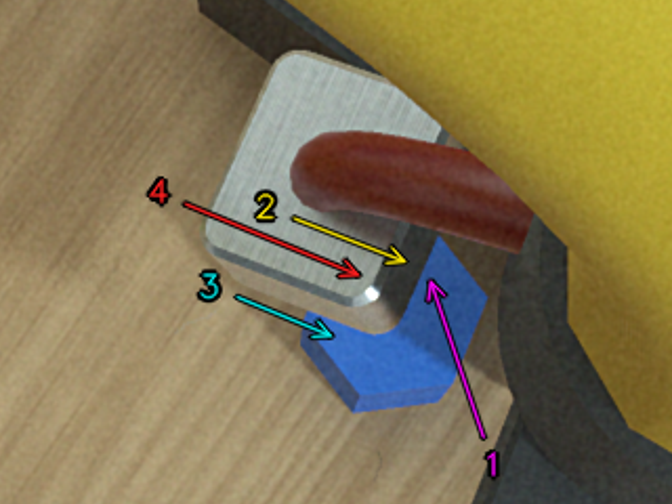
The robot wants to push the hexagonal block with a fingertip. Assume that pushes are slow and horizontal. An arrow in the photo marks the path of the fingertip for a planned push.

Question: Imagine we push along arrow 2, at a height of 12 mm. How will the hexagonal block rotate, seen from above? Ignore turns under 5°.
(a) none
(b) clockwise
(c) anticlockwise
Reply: b
